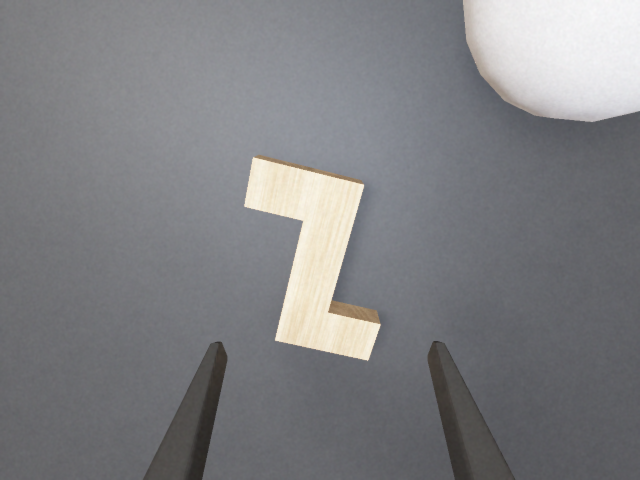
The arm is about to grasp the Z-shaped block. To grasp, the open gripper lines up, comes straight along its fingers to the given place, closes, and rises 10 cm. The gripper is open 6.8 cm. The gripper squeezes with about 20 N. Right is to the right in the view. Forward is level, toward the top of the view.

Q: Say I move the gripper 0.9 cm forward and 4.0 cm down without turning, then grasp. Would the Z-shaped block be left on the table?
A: No.

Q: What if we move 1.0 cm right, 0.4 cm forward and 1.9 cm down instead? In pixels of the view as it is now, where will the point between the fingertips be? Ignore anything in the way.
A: (352, 311)

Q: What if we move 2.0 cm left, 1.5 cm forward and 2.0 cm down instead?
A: (274, 281)

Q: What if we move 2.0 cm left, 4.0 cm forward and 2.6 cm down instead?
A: (271, 211)

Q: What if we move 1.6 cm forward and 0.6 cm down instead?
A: (327, 296)

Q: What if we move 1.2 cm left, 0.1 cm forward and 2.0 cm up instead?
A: (284, 387)

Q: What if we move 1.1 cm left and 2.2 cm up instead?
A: (288, 398)
